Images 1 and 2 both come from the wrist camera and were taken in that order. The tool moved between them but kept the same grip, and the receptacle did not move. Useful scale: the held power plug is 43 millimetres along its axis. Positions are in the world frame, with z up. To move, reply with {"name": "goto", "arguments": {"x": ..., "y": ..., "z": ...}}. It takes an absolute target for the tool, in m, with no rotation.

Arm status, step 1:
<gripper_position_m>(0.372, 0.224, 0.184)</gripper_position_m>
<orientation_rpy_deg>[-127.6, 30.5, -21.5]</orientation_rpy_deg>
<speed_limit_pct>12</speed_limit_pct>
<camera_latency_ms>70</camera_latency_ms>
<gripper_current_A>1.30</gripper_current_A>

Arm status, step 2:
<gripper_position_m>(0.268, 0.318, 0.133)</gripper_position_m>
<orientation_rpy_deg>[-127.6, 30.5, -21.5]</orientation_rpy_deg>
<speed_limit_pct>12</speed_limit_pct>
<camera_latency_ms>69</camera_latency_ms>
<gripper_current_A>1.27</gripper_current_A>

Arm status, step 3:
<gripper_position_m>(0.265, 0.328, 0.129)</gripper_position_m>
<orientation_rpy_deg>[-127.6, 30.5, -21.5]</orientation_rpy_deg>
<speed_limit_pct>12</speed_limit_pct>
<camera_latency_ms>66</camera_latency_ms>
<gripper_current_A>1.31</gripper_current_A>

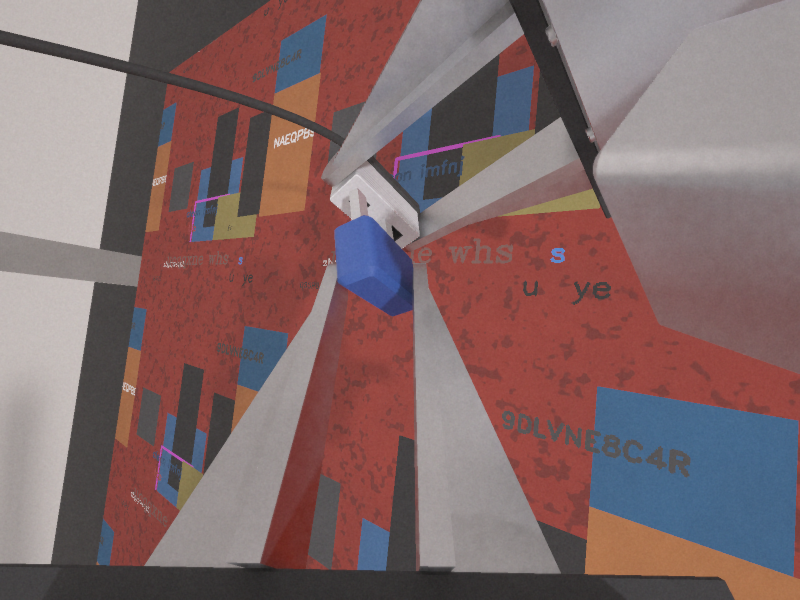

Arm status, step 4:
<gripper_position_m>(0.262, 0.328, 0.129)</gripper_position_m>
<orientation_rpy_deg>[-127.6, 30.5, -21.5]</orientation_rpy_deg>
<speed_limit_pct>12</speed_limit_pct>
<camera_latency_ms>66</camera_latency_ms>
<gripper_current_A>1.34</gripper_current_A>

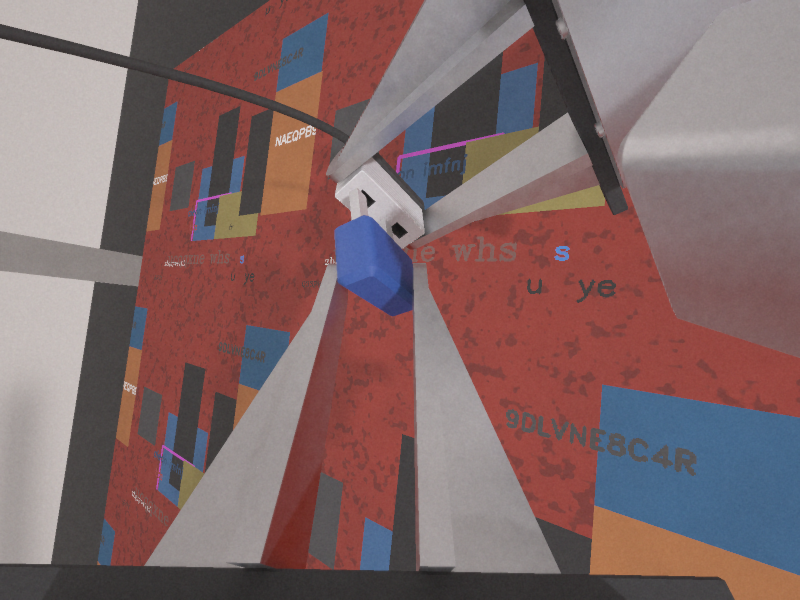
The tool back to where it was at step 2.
{"name": "goto", "arguments": {"x": 0.268, "y": 0.318, "z": 0.133}}
